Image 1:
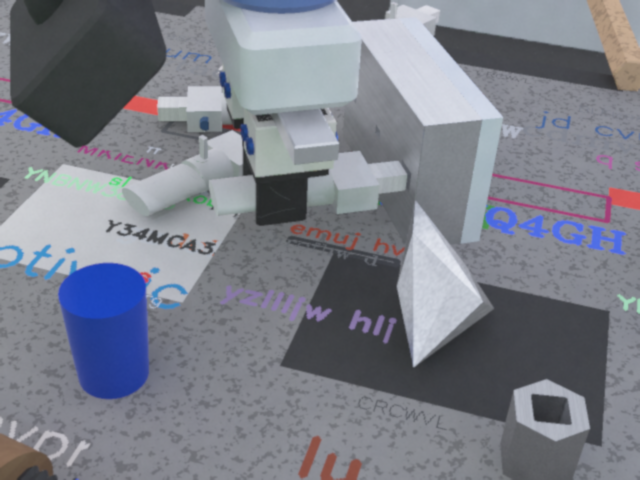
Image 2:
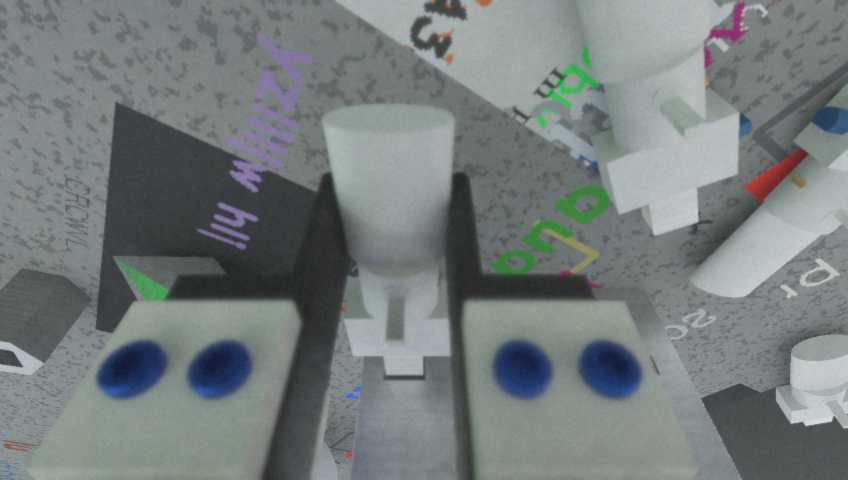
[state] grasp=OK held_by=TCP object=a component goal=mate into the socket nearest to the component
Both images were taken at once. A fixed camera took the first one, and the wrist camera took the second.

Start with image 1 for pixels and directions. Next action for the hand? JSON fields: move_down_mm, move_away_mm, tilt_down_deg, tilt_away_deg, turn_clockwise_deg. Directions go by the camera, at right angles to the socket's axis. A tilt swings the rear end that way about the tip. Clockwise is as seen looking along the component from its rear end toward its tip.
{"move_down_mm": 0.0, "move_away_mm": 0.0, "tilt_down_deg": 0, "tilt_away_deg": 0, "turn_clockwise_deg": 0}
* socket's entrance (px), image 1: (404, 175)
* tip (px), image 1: (402, 175)
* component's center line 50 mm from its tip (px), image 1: (263, 191)
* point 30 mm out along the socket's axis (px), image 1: (323, 184)
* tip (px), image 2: (405, 363)
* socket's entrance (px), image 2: (405, 365)
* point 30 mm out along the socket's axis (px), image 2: (400, 293)
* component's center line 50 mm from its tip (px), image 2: (395, 214)
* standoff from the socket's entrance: 1.1 mm
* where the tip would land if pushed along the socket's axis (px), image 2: (405, 365)
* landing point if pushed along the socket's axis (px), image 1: (404, 175)
